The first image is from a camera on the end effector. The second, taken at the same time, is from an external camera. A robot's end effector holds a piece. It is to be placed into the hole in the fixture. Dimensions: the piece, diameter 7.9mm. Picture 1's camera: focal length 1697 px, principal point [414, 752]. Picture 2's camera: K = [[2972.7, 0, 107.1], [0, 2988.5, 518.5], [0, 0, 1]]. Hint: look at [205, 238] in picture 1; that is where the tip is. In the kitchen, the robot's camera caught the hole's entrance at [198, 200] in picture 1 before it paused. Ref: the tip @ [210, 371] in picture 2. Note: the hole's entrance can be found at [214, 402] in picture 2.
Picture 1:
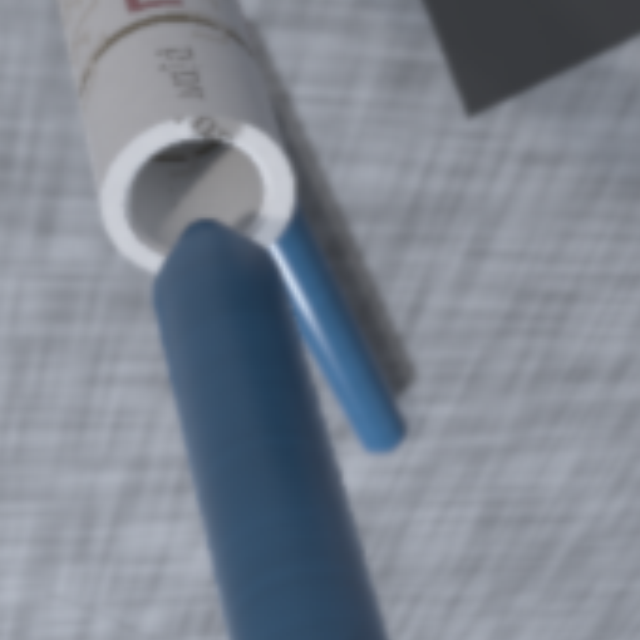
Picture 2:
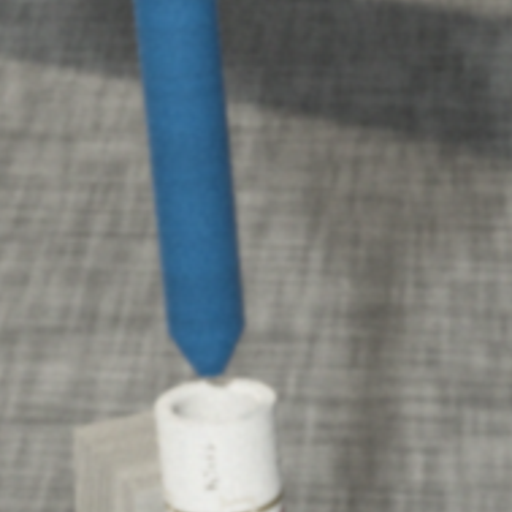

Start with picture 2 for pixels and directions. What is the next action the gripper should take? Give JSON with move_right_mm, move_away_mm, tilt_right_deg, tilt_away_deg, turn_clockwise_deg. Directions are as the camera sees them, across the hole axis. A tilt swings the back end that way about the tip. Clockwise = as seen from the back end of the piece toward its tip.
{"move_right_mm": 0.1, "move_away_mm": 0.2, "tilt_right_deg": 0, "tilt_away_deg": -1, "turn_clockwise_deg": 0}
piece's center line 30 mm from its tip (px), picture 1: [303, 618]
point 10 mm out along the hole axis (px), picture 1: [226, 310]
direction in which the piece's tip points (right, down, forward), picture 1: [-0.23, -0.80, 0.55]
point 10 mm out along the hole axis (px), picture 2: [205, 307]
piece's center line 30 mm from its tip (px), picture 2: [182, 74]
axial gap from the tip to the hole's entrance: 3 mm
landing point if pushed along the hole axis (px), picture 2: [213, 403]
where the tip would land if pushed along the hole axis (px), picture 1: [196, 203]
